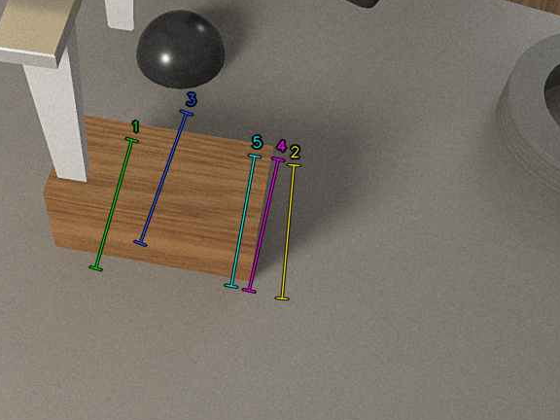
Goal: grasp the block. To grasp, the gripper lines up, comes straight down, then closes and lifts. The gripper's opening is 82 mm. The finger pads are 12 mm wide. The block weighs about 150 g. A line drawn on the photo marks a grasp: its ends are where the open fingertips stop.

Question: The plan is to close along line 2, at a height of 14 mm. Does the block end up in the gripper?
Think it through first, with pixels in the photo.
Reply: Open fingertips: (282, 298) and (293, 165)
Way in: clear.
Between the pads: nothing. They close 7 mm to the side of it.
Answer: No.
